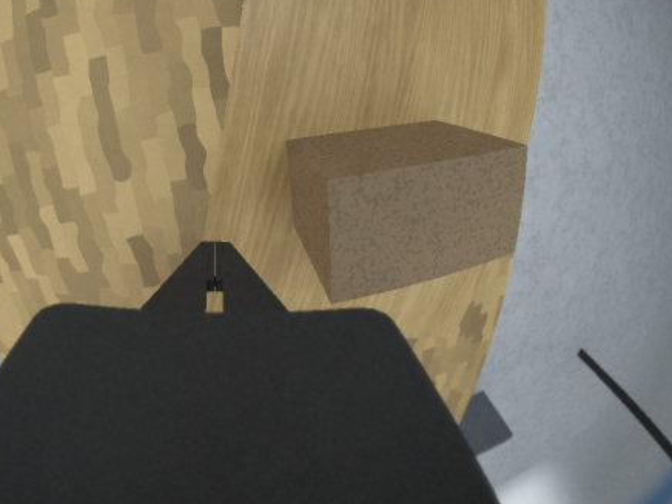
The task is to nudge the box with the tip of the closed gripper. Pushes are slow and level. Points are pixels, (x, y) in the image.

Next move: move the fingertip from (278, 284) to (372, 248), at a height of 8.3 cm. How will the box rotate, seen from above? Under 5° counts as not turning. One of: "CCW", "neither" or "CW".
neither
